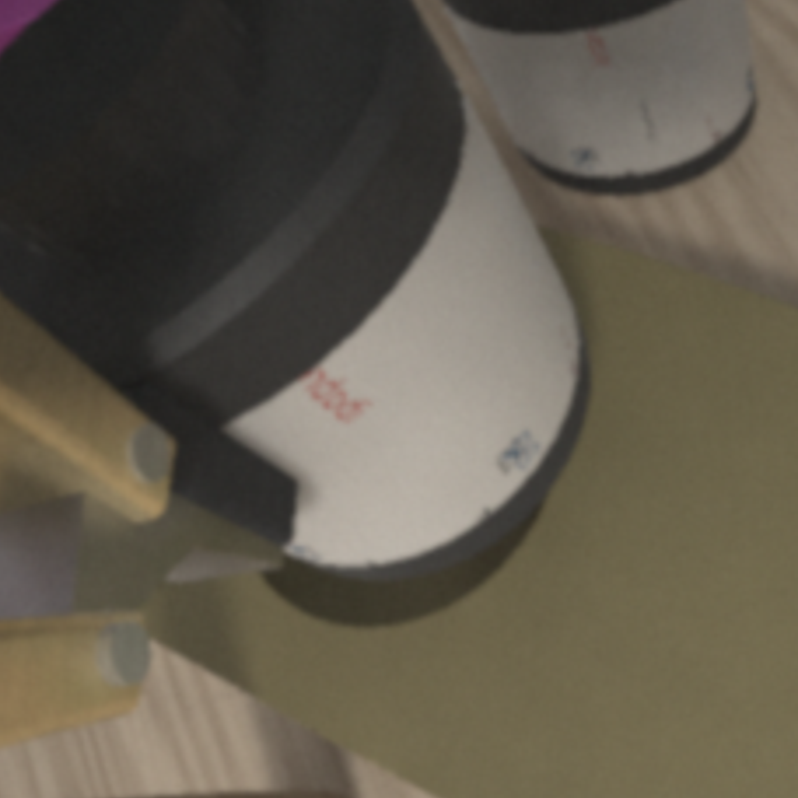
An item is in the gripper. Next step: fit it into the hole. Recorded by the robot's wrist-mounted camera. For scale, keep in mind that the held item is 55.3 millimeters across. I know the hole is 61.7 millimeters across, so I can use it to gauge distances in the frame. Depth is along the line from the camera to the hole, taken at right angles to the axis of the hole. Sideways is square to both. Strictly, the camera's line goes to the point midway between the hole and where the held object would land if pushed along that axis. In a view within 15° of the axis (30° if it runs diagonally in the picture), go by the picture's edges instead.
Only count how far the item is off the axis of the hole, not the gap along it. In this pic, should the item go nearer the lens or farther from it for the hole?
Farther
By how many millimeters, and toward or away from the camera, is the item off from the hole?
9.3 mm toward the camera.
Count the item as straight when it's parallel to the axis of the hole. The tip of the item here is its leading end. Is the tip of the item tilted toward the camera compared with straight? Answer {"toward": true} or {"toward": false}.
{"toward": true}
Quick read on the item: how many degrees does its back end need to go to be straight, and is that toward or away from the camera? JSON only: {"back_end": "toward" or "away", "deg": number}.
{"back_end": "toward", "deg": 2}
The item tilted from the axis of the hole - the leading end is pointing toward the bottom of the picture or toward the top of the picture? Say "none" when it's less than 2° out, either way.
none
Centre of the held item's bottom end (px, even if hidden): (412, 406)
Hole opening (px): (385, 452)
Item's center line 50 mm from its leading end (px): (227, 224)
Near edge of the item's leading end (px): (528, 504)
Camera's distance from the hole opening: 16.1 cm
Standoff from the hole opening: 17.4 mm
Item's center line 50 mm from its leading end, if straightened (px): (227, 238)
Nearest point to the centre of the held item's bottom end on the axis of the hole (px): (338, 415)
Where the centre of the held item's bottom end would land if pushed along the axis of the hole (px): (453, 446)
